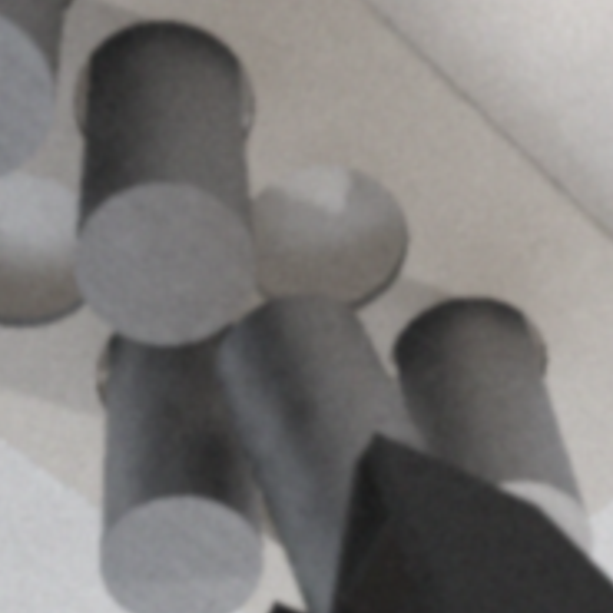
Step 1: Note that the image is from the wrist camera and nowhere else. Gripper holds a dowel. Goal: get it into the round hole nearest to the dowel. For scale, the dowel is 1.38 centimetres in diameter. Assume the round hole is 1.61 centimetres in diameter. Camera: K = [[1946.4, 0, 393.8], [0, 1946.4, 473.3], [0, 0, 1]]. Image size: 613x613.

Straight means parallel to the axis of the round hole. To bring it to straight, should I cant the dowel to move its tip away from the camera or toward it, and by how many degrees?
Tip away from the camera, 8°
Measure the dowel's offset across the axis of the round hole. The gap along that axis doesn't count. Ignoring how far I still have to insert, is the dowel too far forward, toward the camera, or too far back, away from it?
It's too far back.
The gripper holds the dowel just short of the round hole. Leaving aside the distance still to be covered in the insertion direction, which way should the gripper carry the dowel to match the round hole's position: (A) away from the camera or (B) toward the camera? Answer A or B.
B
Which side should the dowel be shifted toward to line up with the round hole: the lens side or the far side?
the lens side
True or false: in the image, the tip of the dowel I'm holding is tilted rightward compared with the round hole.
False
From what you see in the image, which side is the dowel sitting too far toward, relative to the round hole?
The left
